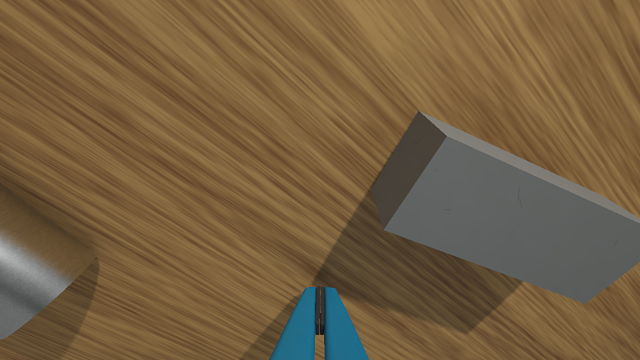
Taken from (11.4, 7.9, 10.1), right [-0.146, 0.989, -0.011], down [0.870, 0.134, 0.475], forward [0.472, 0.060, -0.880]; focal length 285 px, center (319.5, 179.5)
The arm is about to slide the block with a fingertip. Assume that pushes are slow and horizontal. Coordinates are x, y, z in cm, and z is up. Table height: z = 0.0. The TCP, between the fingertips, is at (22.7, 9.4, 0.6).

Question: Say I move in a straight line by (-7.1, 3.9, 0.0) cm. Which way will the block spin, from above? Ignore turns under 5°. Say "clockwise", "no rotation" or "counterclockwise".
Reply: clockwise
